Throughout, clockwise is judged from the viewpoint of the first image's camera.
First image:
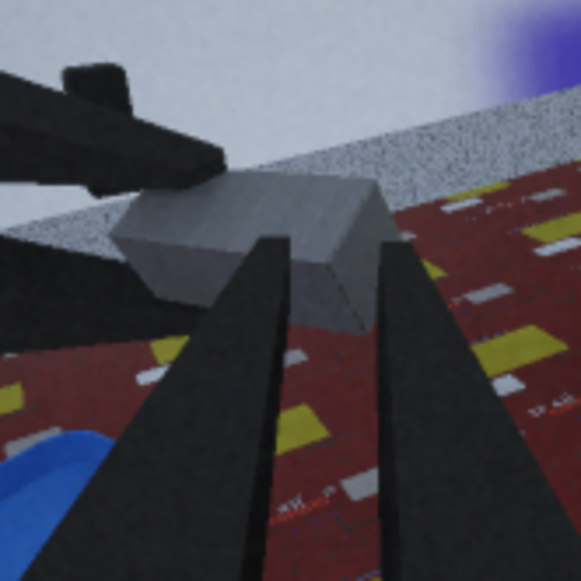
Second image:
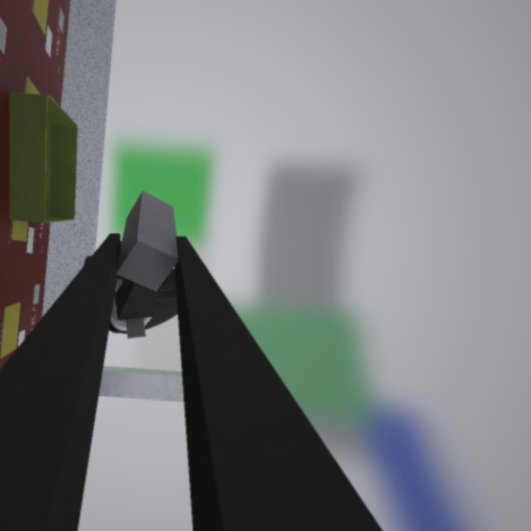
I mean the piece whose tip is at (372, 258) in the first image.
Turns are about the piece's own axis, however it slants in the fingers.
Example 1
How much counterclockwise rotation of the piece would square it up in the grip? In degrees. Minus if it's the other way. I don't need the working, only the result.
-26.8
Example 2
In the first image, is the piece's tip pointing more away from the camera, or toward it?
Toward
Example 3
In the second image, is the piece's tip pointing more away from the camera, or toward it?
Away
